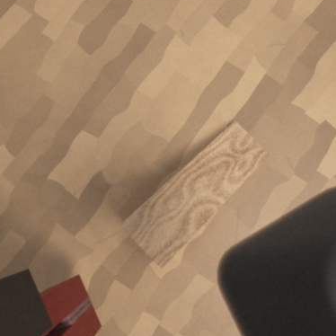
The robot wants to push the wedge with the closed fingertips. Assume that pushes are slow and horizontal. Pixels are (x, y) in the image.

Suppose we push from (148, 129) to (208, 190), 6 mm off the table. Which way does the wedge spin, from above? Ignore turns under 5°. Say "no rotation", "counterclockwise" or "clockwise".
clockwise
